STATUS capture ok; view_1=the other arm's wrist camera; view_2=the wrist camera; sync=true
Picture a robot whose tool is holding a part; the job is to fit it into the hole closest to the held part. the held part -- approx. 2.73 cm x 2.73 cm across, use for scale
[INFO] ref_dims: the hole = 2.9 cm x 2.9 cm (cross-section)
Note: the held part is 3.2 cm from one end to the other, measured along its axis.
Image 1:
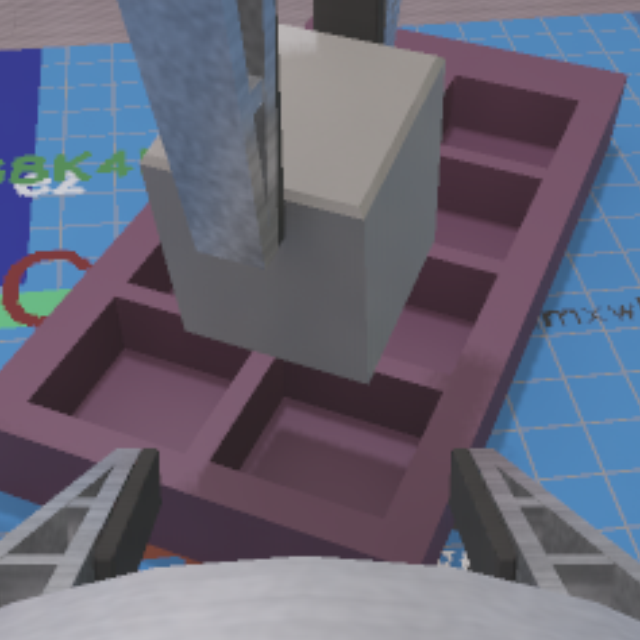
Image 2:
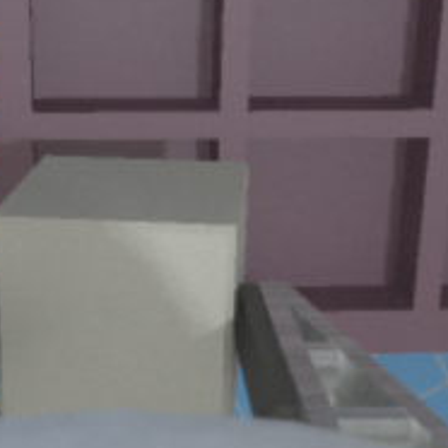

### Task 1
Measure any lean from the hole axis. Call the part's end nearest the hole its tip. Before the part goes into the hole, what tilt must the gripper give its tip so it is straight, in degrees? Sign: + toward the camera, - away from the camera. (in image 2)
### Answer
+2°
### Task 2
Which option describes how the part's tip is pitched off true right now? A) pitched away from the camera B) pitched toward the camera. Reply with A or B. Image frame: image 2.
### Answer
A
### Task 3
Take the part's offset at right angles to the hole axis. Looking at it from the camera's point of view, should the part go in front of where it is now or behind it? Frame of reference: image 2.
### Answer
behind
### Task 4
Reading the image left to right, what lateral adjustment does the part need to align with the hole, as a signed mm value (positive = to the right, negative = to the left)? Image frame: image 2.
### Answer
-2 mm
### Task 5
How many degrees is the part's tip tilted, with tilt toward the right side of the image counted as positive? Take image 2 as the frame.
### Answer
10°
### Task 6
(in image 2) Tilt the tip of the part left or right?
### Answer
Left
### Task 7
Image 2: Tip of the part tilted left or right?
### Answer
Right
